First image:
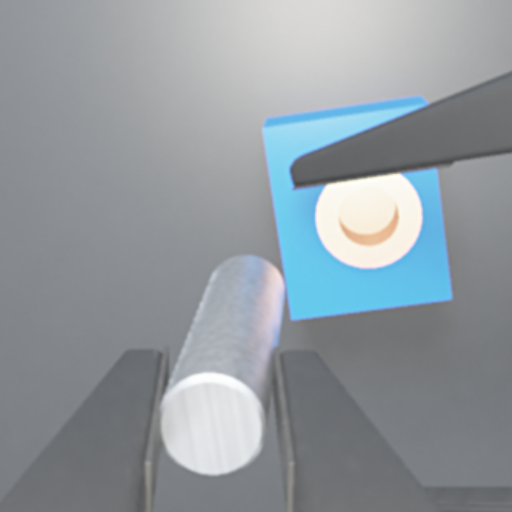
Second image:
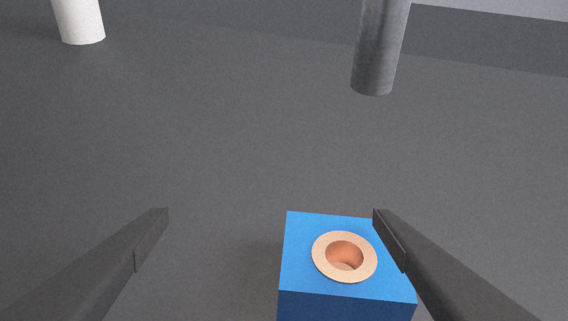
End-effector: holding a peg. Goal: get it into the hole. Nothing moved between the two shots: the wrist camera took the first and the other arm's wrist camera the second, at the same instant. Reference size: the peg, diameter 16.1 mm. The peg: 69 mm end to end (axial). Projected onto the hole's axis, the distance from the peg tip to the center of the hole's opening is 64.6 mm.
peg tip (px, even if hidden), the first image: (246, 290)
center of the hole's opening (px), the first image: (368, 216)
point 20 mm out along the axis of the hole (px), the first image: (372, 233)
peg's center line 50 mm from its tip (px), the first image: (223, 379)
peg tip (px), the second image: (370, 88)
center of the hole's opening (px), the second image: (344, 254)
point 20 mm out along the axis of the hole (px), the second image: (351, 221)
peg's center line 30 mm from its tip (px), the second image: (385, 8)
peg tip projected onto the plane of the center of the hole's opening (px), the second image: (345, 208)
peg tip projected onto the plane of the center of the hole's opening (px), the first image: (262, 224)
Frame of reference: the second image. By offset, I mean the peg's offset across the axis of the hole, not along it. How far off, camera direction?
28.7 mm too far from the camera.
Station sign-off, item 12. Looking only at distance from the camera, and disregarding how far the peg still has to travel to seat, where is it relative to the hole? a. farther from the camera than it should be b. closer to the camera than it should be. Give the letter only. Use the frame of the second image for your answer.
a
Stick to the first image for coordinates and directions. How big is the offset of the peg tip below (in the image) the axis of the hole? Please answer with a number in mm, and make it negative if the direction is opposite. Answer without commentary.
2.4
